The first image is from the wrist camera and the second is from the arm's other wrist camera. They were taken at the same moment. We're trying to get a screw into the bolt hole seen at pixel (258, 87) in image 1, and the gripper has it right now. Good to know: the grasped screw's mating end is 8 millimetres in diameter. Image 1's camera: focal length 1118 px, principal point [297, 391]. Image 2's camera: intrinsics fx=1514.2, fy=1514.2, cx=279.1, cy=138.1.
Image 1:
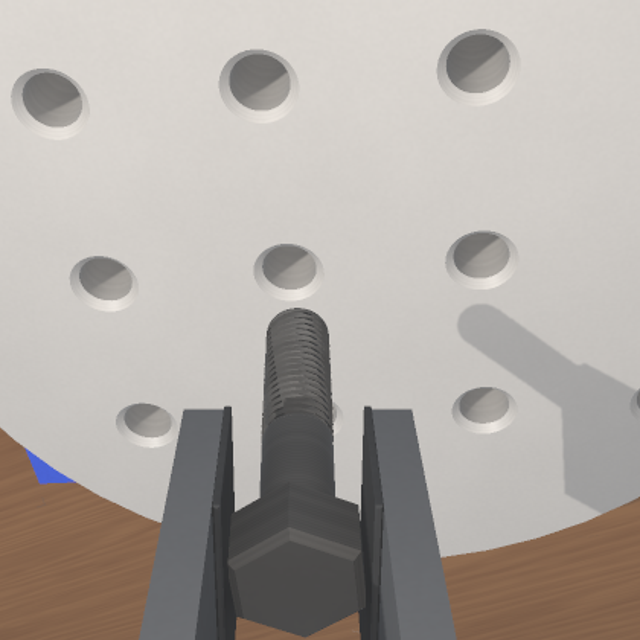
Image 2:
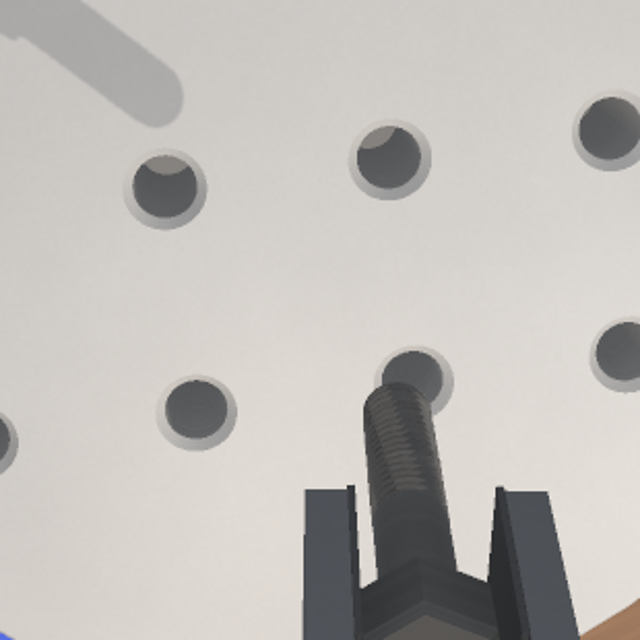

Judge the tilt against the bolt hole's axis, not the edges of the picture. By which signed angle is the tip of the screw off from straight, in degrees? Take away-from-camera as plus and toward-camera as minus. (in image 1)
+8°
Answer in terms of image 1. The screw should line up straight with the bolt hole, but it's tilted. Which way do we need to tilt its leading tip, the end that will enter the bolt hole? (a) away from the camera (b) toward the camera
b
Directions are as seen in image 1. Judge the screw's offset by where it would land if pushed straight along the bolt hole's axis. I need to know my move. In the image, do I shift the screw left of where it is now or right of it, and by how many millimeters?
Left of it, 9.8 mm
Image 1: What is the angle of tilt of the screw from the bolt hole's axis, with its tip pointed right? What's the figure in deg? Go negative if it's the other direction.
-3
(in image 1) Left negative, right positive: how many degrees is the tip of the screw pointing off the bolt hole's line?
-3°
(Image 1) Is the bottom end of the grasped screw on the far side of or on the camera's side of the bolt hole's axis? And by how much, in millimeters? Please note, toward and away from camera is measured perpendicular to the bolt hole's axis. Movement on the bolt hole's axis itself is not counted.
11.5 mm to the far side
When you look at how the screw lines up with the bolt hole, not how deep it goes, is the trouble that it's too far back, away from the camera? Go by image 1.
Yes
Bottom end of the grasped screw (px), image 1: [297, 333]
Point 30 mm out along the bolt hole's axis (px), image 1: [236, 202]
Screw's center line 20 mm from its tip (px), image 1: [297, 430]
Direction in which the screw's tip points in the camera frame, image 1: [0.00, -0.58, 0.82]
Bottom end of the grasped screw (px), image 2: [396, 410]
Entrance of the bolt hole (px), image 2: [413, 383]
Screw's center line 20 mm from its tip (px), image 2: [409, 511]
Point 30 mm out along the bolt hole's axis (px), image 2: [449, 475]
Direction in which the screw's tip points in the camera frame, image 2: [0.01, -0.35, 0.94]
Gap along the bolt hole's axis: 39.5 mm
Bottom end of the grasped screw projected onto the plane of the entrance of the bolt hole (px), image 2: [358, 299]
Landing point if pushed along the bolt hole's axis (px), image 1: [314, 166]
